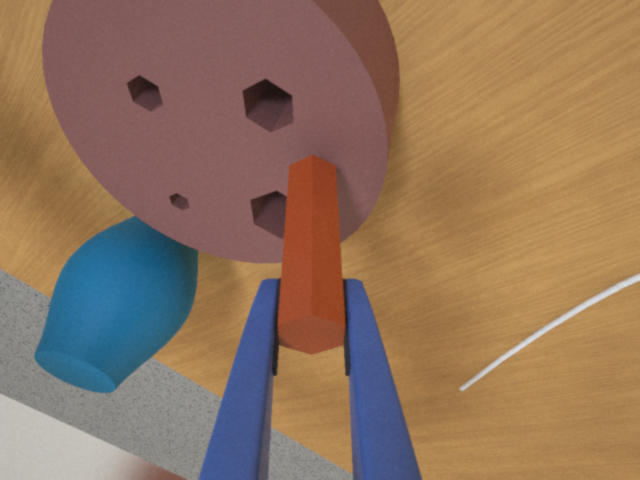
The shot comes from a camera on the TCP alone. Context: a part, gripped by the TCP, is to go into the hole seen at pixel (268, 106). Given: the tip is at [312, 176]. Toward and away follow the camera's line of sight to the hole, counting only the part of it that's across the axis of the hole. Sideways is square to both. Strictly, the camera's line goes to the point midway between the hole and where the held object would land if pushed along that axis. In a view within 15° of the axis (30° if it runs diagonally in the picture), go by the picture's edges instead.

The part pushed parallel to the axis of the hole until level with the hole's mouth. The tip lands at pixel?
[317, 163]
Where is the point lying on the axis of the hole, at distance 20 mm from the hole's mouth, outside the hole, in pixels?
[252, 133]
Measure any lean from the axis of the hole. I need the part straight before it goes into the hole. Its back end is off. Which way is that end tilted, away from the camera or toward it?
Toward the camera.
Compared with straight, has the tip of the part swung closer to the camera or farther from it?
farther
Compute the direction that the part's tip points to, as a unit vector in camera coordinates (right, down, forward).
[-0.01, -0.71, 0.70]
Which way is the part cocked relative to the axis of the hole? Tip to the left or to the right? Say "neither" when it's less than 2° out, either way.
Left
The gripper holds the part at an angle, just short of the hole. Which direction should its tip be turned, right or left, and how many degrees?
Right, 11 degrees
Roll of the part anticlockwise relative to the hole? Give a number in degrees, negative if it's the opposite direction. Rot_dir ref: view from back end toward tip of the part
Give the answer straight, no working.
-1
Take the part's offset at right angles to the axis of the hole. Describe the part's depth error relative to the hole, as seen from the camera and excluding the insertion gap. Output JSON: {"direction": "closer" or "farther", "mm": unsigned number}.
{"direction": "farther", "mm": 14.1}
